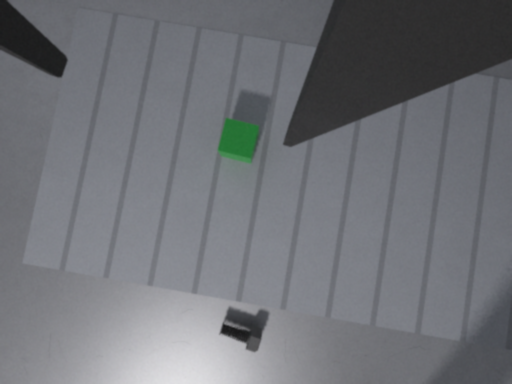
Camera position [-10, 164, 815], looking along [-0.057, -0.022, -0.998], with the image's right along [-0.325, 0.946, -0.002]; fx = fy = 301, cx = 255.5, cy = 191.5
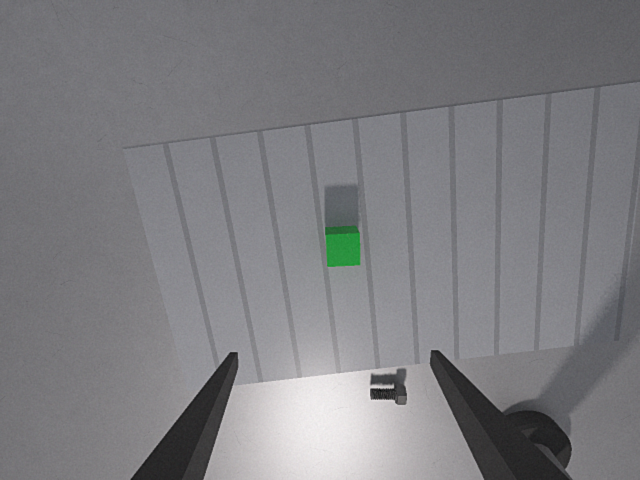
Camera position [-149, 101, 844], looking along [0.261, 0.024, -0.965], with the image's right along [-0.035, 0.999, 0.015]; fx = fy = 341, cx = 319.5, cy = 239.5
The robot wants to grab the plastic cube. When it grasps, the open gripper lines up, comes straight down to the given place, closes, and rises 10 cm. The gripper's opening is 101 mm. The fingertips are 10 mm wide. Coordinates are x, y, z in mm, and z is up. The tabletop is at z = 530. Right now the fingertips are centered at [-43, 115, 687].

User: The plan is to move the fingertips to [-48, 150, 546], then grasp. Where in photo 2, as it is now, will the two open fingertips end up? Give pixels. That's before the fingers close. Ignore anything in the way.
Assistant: [309, 263] and [419, 262]

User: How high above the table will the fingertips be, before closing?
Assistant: 16 mm

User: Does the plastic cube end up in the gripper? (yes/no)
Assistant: no

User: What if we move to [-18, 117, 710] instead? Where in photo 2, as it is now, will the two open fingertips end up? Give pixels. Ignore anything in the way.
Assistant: [232, 433] and [443, 430]

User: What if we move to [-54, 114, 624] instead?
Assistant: [255, 290] and [400, 289]
